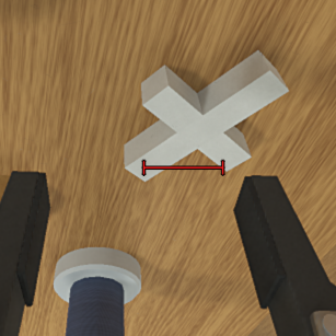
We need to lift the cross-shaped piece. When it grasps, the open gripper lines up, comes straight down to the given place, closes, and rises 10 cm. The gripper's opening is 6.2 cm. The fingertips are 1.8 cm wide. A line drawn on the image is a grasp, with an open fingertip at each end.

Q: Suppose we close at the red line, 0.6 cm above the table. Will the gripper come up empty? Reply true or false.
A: true
